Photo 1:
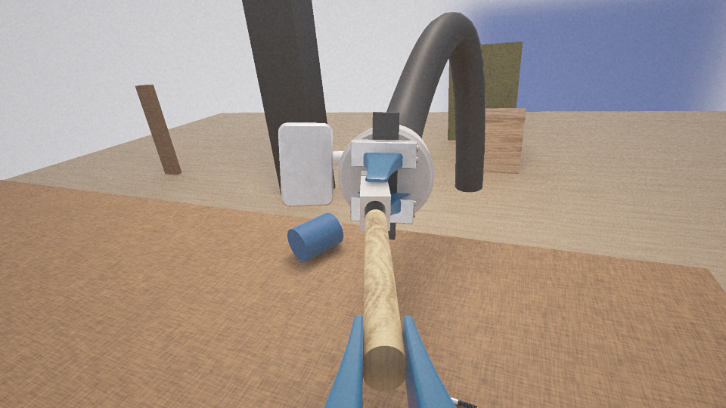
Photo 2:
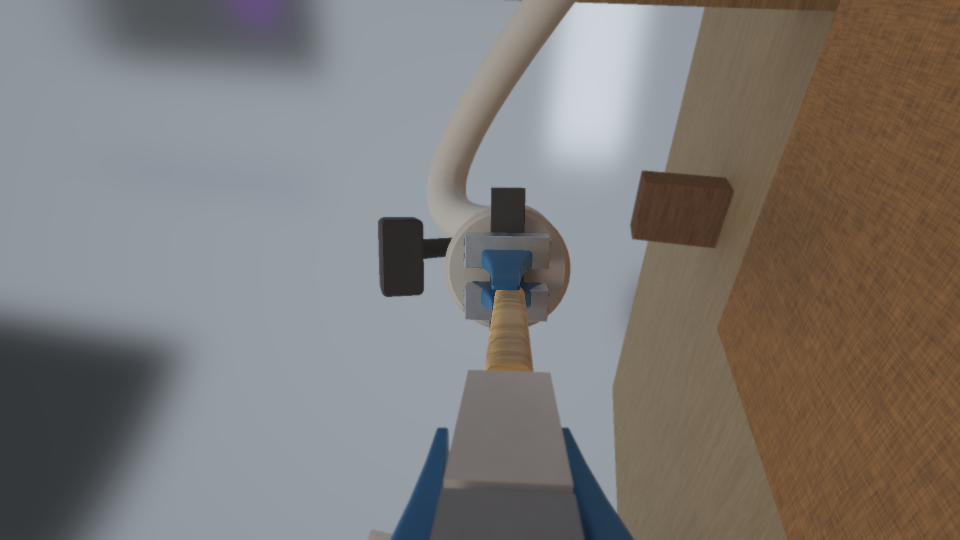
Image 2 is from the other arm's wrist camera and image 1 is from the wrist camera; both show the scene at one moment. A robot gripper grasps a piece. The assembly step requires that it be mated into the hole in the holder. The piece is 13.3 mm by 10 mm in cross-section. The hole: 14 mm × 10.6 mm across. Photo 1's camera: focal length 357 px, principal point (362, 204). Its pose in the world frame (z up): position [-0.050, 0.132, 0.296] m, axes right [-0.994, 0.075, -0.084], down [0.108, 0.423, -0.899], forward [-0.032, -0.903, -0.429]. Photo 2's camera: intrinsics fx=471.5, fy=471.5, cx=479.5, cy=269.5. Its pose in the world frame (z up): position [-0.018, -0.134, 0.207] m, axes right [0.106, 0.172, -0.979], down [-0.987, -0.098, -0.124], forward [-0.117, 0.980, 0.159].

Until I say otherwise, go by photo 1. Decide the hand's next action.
It's lined up and straight, so push it straight in.
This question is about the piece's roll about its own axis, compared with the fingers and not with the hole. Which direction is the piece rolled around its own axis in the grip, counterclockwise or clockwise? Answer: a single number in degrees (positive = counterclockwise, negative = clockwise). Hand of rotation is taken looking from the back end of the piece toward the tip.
0
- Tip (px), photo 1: (375, 222)
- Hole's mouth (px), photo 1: (375, 214)
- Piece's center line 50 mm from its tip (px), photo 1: (378, 277)
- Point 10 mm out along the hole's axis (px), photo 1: (375, 221)
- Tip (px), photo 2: (508, 381)
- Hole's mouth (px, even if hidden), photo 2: (508, 402)
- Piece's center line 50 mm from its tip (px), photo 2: (509, 323)
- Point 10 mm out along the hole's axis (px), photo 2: (508, 384)
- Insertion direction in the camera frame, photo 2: [-0.06, 0.19, -0.98]
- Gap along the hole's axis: 11.7 mm
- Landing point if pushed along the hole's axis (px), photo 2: (508, 402)
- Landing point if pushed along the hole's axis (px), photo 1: (375, 214)
